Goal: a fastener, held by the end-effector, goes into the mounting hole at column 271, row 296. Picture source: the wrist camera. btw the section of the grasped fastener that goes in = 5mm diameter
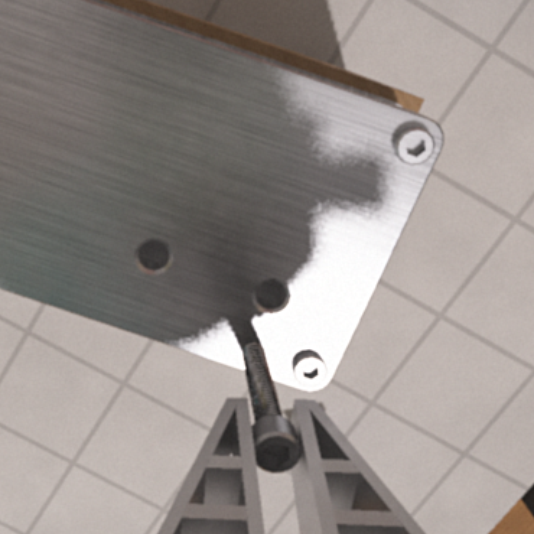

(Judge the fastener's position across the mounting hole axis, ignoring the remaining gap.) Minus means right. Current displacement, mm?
6.3 mm

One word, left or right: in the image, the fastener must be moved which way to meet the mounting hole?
right

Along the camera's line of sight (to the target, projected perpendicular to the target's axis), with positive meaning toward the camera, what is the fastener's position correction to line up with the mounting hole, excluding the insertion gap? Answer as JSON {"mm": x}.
{"mm": 11.0}
